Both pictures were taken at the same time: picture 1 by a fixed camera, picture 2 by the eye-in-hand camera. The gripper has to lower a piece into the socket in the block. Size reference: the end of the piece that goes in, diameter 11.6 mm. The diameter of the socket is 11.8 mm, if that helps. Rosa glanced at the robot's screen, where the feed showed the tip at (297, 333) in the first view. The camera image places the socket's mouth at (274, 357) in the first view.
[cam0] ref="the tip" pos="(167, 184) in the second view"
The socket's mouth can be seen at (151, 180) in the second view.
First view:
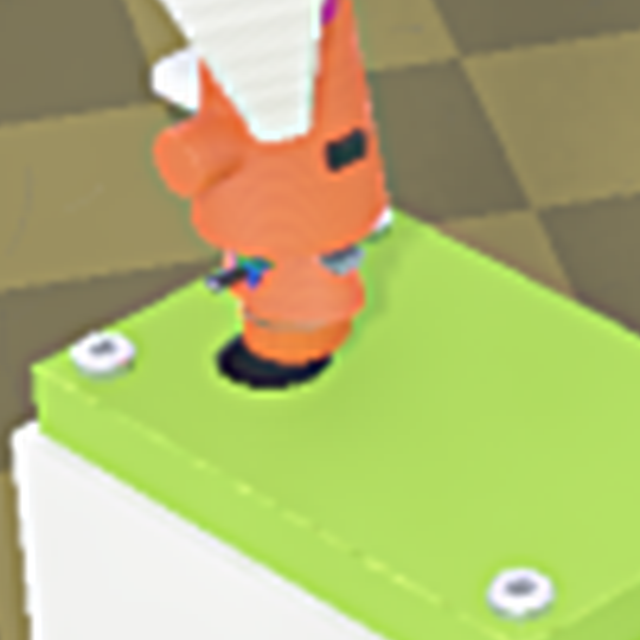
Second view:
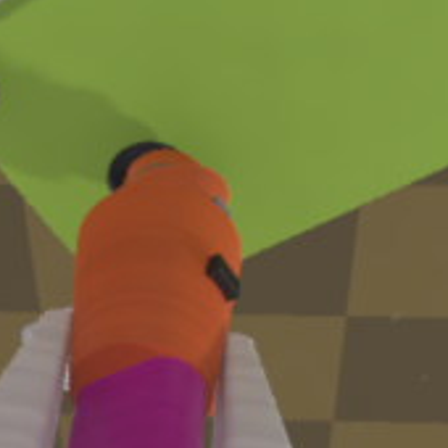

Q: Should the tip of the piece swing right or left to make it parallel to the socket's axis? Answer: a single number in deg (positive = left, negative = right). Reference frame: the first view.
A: 0

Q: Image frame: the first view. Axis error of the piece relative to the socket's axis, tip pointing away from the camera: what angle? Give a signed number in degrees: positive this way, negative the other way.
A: -1

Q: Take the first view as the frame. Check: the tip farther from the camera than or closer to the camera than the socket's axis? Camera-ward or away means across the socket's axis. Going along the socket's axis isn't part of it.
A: closer
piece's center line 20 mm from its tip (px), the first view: (286, 170)
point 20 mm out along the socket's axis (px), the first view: (264, 197)
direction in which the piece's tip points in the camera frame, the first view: [0.07, 0.81, 0.58]
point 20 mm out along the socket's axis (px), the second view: (140, 268)
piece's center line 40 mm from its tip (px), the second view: (139, 397)
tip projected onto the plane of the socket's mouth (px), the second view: (169, 167)
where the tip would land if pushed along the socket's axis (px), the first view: (299, 367)

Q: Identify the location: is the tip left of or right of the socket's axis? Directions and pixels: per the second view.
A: right

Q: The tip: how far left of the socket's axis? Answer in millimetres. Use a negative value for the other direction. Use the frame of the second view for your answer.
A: -2.3
